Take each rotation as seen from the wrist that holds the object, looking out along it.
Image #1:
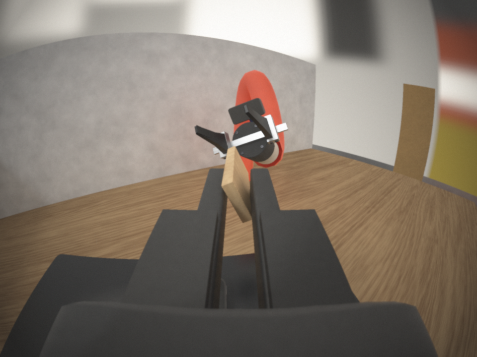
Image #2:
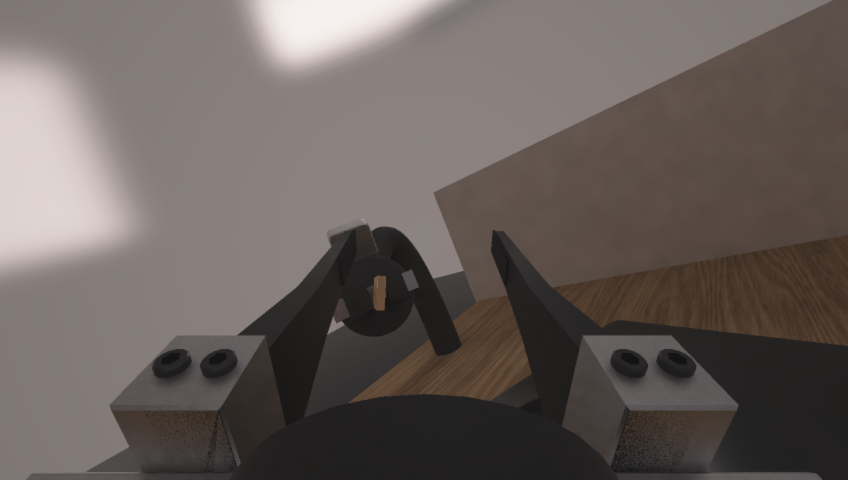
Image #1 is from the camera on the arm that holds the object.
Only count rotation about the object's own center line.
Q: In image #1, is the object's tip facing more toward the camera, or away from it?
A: away

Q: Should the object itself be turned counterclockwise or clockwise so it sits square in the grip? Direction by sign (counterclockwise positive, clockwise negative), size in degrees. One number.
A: -25
